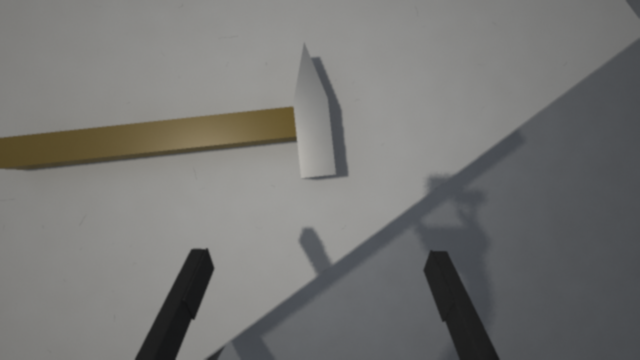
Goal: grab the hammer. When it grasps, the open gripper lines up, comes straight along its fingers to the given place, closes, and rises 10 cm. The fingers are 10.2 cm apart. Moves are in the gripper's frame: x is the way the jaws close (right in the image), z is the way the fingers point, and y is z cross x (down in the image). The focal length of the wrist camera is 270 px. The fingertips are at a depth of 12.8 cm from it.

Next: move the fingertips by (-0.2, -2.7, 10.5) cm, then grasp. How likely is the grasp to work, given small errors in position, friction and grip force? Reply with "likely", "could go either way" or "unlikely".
could go either way

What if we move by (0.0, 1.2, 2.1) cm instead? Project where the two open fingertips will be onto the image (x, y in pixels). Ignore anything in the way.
(228, 241) and (409, 243)

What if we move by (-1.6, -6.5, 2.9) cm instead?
(163, 103) and (401, 105)
